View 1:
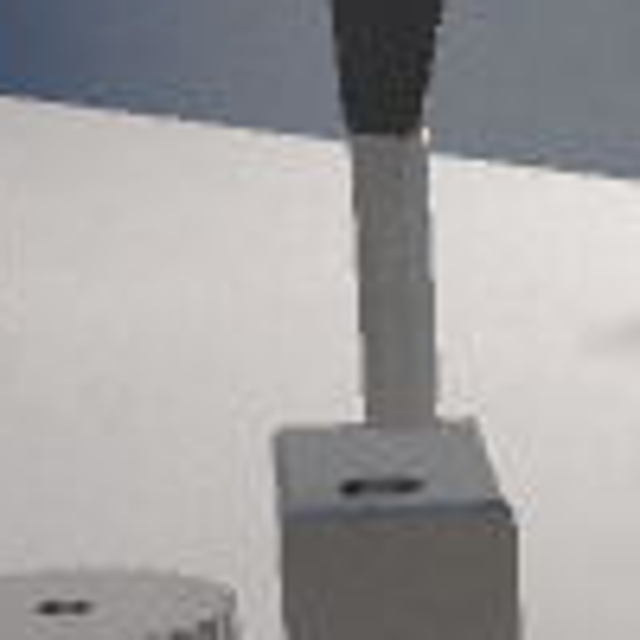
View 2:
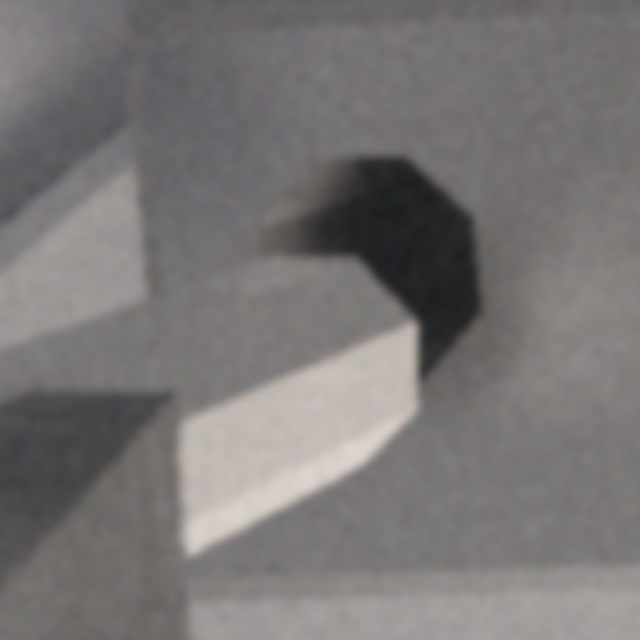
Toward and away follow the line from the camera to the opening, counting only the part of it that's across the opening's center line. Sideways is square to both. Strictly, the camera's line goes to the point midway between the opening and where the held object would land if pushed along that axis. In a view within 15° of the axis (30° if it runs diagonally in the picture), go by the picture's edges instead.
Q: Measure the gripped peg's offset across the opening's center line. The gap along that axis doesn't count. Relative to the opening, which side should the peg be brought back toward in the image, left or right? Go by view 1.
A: Left
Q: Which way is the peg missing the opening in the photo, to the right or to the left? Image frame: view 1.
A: It's missing it to the right.
